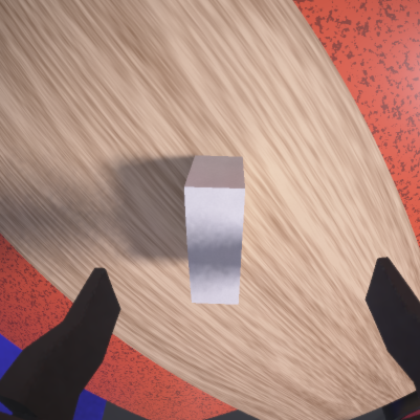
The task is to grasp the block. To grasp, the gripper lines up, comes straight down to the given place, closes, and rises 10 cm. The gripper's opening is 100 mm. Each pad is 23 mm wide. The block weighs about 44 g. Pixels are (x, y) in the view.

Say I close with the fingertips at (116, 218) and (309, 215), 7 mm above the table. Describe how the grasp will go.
It's held firmly, and lifts cleanly.
